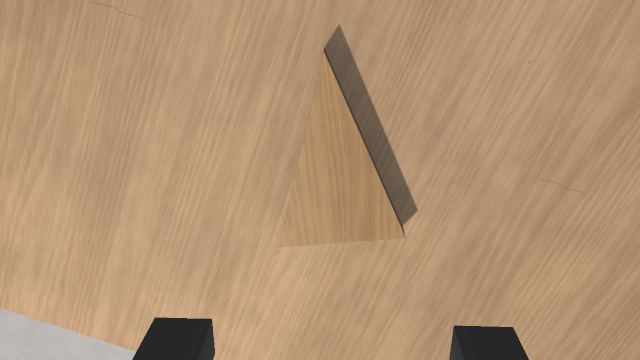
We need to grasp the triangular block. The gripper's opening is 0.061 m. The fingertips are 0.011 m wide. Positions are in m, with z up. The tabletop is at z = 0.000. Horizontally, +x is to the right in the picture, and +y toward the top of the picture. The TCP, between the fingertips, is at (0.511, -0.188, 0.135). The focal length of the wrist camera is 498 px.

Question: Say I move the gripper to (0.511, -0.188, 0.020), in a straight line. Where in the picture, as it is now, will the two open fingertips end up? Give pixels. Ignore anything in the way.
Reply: (270, 172) and (399, 175)

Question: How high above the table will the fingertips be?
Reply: 0.020 m

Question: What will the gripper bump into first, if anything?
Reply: Nothing

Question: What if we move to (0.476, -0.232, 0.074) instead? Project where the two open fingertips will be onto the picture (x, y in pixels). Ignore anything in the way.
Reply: (172, 319) and (322, 323)

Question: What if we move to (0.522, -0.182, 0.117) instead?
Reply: (263, 277) and (477, 282)

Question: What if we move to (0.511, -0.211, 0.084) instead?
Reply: (251, 293) and (415, 297)

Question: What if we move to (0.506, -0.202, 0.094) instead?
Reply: (232, 288) and (408, 292)

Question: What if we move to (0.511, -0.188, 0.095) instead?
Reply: (241, 255) and (425, 259)

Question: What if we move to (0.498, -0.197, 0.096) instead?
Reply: (205, 279) and (385, 284)
